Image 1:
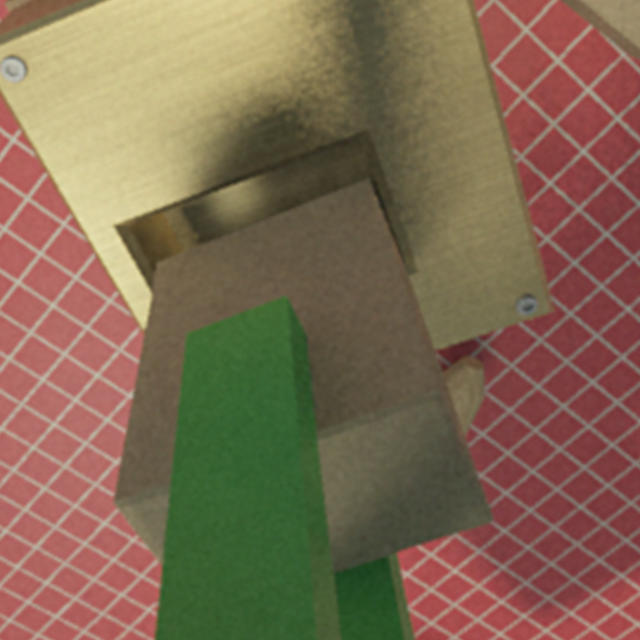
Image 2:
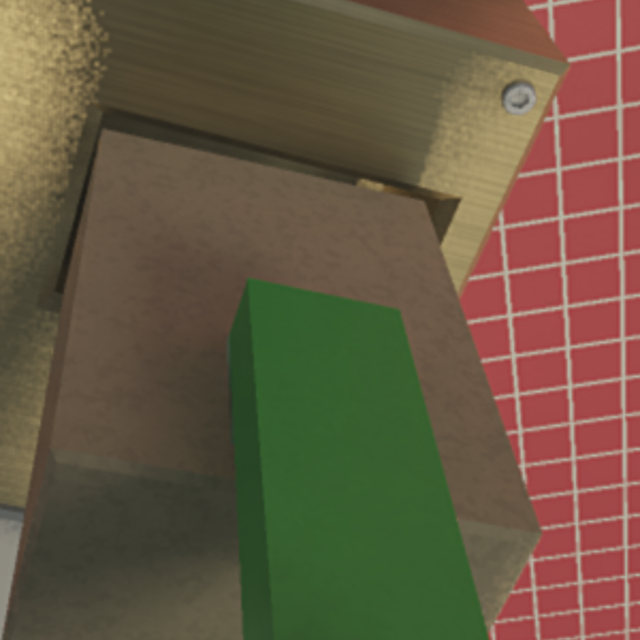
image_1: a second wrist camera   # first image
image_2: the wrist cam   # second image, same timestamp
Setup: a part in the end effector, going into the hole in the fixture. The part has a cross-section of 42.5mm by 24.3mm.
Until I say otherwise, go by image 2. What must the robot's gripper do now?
Move the part 4.1 mm further from the camera. Then guide it straight in.

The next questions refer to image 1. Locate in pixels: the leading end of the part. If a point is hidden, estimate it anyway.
[286, 270]

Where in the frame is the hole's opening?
[270, 249]

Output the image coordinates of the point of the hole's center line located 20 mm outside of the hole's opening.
[273, 307]

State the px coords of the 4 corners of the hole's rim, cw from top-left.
[126, 230], [361, 142], [407, 267], [190, 343]

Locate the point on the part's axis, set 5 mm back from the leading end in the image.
[287, 284]

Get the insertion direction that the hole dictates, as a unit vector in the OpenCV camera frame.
[-0.05, -0.49, 0.87]

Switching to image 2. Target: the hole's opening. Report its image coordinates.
[245, 254]

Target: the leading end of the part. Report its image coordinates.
[242, 241]

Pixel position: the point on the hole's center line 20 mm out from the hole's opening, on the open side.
[251, 342]

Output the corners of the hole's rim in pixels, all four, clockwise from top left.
[101, 119], [443, 206], [369, 370], [52, 300]

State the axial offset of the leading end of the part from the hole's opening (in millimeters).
3.4 mm

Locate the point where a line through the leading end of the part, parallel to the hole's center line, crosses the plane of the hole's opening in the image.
[241, 228]

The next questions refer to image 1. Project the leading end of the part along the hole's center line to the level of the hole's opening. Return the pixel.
[285, 261]

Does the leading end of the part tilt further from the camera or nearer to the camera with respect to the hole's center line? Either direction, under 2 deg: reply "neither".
neither
